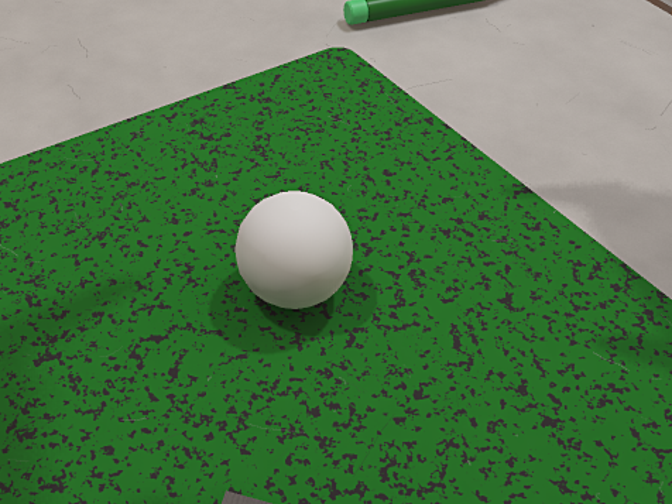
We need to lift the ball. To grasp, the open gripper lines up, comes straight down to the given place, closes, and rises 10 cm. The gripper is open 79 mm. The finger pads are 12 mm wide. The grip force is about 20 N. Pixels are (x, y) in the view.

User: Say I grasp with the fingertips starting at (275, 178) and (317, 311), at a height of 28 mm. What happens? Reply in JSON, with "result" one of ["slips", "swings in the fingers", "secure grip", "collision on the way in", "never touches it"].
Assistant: {"result": "secure grip"}
